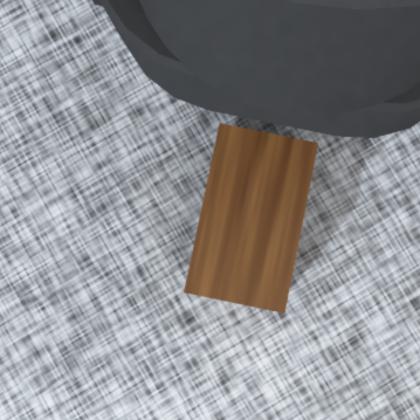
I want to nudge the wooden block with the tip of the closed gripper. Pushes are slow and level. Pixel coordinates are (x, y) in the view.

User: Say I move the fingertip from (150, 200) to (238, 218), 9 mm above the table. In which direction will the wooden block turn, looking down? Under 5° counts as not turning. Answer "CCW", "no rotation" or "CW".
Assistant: no rotation
